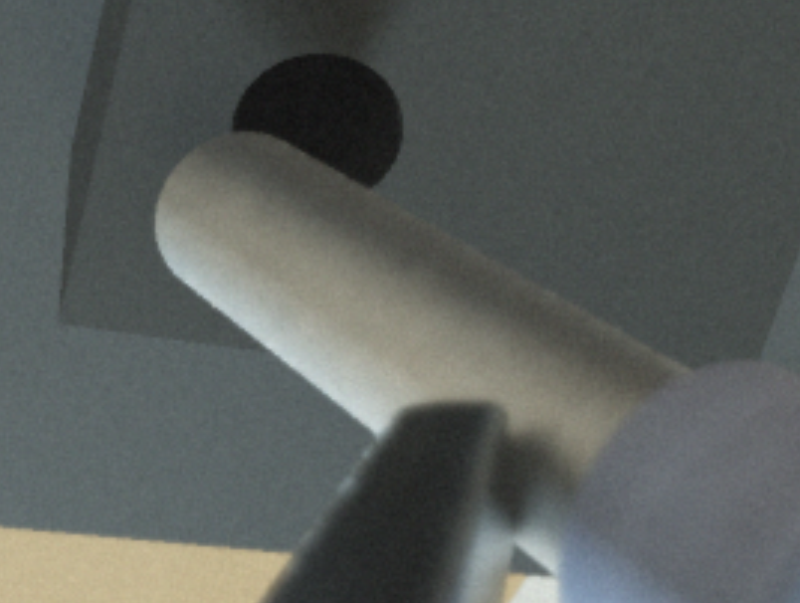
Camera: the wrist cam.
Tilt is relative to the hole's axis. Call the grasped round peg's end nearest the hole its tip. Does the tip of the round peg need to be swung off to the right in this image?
Yes.

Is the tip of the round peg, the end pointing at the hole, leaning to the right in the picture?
No

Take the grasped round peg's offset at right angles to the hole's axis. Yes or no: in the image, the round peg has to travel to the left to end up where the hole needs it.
No

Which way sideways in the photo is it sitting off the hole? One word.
left

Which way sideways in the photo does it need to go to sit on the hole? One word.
right

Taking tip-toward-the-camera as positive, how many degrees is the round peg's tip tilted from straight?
-6 degrees

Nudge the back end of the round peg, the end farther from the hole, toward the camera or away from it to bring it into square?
Away from it

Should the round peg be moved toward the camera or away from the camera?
toward the camera

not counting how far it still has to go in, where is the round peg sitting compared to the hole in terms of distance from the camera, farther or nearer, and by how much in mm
farther, 2.0 mm
